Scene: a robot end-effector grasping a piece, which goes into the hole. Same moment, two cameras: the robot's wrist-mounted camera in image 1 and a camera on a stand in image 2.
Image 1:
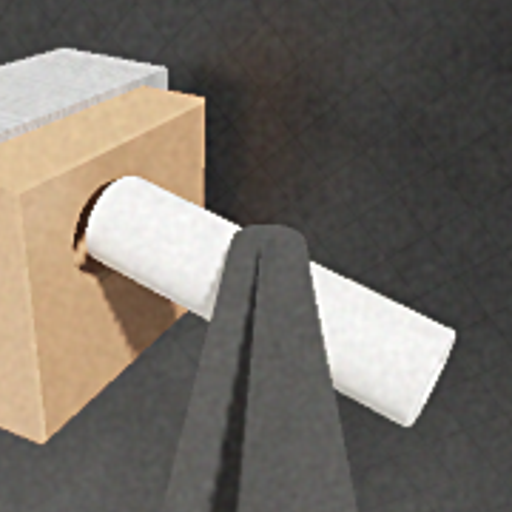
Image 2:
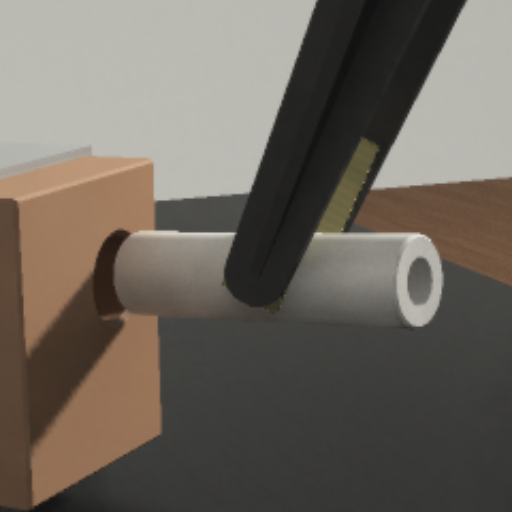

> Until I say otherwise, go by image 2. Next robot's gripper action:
Tilt the piece's back end 2 degrees down in the image and 10 degrees away from the camera, pivoting on its tip. Move the piece 1.8 mm down in the image and 4.8 mm towards the camera. Then slide it straight in.
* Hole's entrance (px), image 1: (106, 232)
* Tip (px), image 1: (117, 218)
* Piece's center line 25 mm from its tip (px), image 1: (201, 261)
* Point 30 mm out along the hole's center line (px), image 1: (212, 262)
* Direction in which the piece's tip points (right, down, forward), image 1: [-0.85, -0.42, 0.31]
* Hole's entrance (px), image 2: (118, 278)
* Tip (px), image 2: (140, 273)
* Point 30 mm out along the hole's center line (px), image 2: (219, 287)
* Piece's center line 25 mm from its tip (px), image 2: (216, 275)
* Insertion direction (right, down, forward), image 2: [-0.84, -0.08, 0.54]
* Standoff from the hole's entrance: 4.0 mm
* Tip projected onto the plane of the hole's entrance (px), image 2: (127, 272)
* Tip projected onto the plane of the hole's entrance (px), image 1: (104, 214)
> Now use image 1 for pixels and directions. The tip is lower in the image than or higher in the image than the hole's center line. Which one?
Higher
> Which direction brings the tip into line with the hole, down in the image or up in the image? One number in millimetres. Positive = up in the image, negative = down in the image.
-4.0
